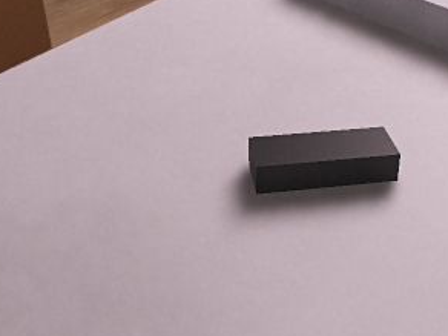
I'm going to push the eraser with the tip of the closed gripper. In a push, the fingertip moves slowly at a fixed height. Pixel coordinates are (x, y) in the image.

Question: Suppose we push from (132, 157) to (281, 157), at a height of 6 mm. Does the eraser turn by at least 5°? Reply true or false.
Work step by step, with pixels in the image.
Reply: In the image, it goes mostly right.
The center of mass is at (322, 158).
The push's line passes through the center of mass.
Pushing right, through the center of mass, slides it with almost no turn.
Answer: false
